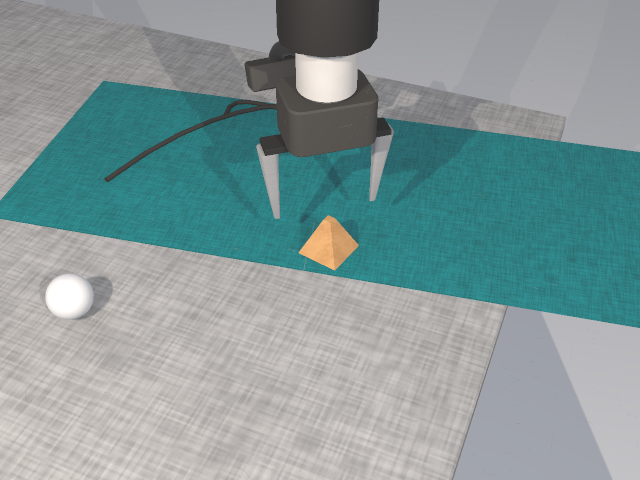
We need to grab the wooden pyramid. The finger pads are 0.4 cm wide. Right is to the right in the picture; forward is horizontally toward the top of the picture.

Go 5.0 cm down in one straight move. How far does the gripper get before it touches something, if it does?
About 3.8 cm
